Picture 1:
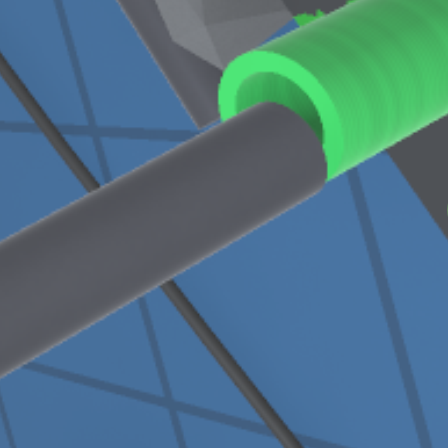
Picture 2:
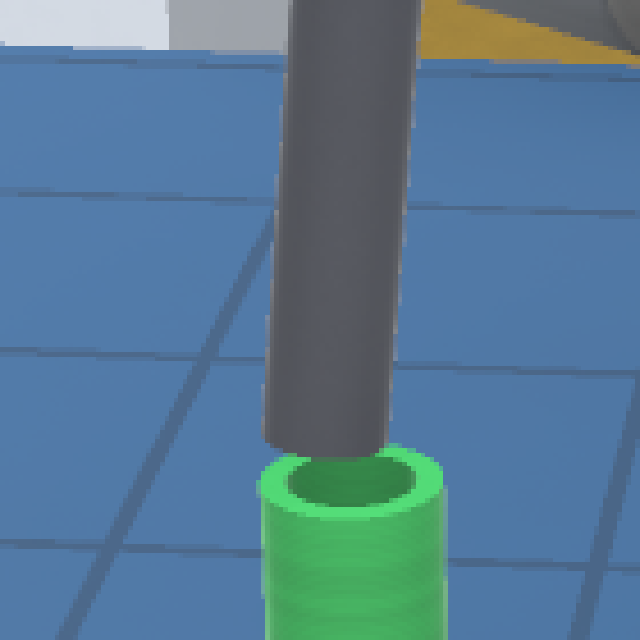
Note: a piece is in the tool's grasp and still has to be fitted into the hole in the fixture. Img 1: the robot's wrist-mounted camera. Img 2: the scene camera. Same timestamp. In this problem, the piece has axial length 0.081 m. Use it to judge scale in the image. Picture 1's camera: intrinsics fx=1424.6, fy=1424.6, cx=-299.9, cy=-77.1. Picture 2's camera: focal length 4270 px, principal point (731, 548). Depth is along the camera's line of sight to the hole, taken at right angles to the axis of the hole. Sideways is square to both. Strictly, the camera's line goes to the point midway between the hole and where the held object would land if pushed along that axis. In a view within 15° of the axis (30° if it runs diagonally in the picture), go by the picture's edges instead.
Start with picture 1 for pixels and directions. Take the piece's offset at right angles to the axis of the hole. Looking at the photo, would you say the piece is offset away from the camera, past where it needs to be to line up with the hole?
No
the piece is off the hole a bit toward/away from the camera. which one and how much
toward, 1.3 mm
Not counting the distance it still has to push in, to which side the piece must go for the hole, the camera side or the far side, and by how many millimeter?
To the far side, 1.3 mm.
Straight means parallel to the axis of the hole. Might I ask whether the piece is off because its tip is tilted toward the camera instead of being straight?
Yes
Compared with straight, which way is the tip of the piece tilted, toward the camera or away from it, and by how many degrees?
Toward the camera, 6°
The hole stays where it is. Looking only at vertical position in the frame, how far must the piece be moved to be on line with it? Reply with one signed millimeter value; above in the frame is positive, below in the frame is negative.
+2.5 mm
